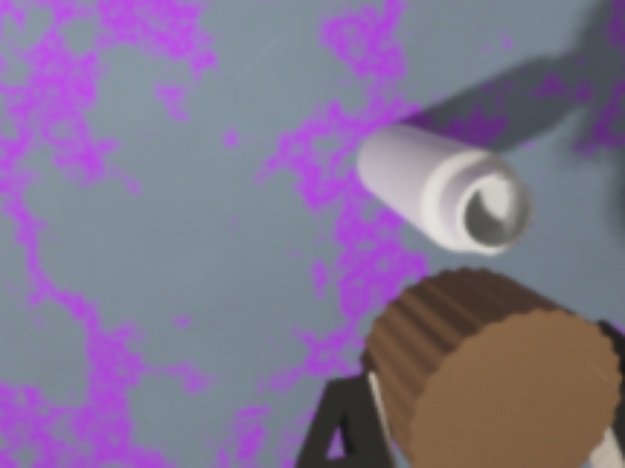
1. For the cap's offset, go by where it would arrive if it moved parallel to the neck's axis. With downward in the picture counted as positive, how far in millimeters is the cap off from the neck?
+4 mm
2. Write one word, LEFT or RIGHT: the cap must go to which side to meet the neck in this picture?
RIGHT
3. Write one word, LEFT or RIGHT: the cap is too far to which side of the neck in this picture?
LEFT
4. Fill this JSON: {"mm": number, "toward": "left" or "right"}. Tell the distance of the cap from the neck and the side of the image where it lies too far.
{"mm": 29, "toward": "left"}
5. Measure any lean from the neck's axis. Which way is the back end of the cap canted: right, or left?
It's canted right.
